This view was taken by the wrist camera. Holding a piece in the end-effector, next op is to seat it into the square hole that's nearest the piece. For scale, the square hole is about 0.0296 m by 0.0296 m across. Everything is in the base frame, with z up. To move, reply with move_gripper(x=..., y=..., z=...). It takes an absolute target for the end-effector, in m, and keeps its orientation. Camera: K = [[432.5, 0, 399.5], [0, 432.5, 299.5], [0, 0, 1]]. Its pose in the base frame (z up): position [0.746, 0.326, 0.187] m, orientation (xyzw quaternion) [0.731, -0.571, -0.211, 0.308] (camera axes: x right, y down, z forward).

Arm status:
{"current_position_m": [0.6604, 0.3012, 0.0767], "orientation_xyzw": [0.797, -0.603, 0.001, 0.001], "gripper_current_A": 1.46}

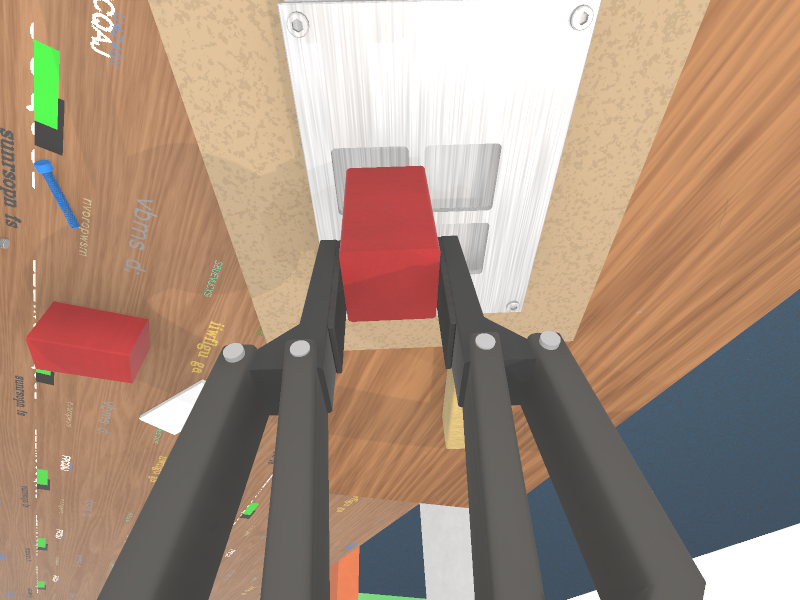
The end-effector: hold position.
move_gripper(x=0.6604, y=0.3012, z=0.0767)
